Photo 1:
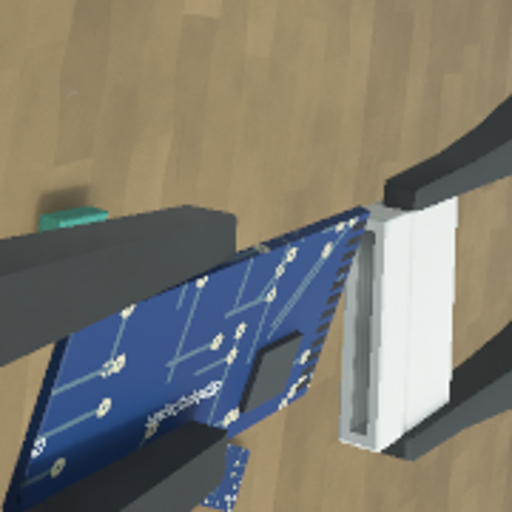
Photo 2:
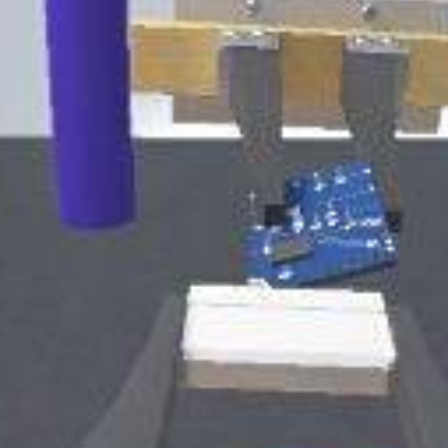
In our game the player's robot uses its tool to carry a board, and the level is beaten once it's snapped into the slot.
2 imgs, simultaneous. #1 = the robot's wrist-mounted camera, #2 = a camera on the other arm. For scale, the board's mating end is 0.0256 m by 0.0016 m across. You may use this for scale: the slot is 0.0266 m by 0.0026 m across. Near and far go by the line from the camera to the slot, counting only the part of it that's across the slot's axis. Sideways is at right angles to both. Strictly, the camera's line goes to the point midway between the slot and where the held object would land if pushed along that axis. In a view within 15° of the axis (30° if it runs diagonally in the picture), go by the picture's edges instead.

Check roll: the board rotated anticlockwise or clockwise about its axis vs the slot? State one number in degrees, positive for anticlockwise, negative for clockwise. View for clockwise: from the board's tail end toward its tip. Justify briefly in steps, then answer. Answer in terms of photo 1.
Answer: Across its tip, its midline runs from (328, 296) to (338, 303)
Matched to the slot, that would run from (328, 298) to (339, 301)
So it's rolled about 18° clockwise
Answer: -18

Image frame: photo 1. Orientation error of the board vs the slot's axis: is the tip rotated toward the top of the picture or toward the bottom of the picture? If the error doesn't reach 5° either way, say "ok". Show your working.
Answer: Tip at (333, 299)
50 mm back along its center line: (82, 423)
If it were straight, that would be at (82, 423)
The difference has a component of 0.0 px toward the bottom of the picture
At about 11.21 px/mm, that's 0.0 / 11.21 = 0.0 mm
Its tail end leans asin(0.0 / 50) = 0° that way
Answer: ok

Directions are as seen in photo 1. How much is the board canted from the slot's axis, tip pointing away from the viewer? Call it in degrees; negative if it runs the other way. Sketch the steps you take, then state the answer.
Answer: If it were straight, the board would be seen about 32° from end-on
It's seen about 32° from end-on
Its tail end leans 32 - 32 = 0°
Answer: 0

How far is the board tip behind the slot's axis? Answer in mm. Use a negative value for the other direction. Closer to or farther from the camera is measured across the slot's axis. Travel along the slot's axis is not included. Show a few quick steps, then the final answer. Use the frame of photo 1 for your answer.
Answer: Photo 1: tip at (333, 299), slot at (362, 331)
Photo 2: tip at (323, 281), slot at (285, 305)
Let g be the gap along the axis, d the offset away from photo 1's camera, and s the offset downward in photo 1
s ≈ -5.0 mm
In photo 1 it looks 1.4 mm out along the axis: 0.52 g + 0.85 d + 0.02 s = 1.4
In photo 2 it looks 3.9 mm out along the axis: 0.4 g - 0.71 d + 0.58 s = 3.9
Solving: g = 9.7 mm, d = -4.1 mm
Answer: -4.1

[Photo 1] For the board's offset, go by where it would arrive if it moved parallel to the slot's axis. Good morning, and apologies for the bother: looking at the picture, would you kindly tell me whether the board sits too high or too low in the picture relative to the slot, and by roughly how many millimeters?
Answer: Too high, by 5.0 mm

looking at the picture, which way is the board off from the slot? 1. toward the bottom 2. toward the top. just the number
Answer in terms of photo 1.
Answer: 2

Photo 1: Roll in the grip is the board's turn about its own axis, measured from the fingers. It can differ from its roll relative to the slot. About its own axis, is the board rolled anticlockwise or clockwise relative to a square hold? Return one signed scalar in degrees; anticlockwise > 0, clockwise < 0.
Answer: -18

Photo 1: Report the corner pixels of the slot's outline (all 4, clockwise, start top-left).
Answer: (357, 228), (375, 231), (367, 436), (349, 431)

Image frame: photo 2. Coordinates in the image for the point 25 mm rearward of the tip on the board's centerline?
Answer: (317, 230)

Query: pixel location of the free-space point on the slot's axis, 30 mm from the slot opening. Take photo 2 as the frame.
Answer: (283, 240)

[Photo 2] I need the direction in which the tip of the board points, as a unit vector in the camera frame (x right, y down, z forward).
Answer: [0.00, 0.39, -0.92]

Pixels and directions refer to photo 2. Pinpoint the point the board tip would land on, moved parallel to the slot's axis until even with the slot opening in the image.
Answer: (326, 304)

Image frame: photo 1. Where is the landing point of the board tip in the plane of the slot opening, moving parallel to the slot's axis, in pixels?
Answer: (368, 282)
